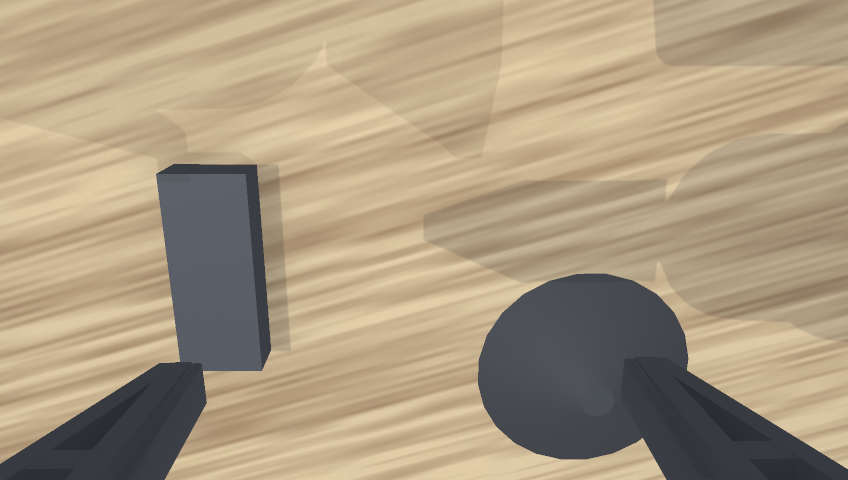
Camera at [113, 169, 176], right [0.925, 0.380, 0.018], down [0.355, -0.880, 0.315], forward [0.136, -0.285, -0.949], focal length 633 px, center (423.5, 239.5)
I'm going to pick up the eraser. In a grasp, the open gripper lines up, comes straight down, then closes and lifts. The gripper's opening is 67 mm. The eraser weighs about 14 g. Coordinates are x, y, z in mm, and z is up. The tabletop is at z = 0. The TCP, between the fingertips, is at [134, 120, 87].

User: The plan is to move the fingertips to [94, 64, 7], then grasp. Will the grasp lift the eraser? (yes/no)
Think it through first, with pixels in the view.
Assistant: Open fingertips: [107, 351] and [333, 349]
Their height above the table: 7 mm
Way in: clear.
The fingers overlap it by 6 mm from their tips.
Width at the pads: 23 mm
Once gripped, the pads press on it head-on.
Weight: about 14 g
Center of mass: [218, 269], 27 mm horizontally from the middle of where it's gripped
The pads can hold that.
Answer: yes

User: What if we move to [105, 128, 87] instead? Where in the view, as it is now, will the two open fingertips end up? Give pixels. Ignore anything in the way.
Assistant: [36, 277] and [481, 273]

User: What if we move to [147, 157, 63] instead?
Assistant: [376, 173] and [741, 171]
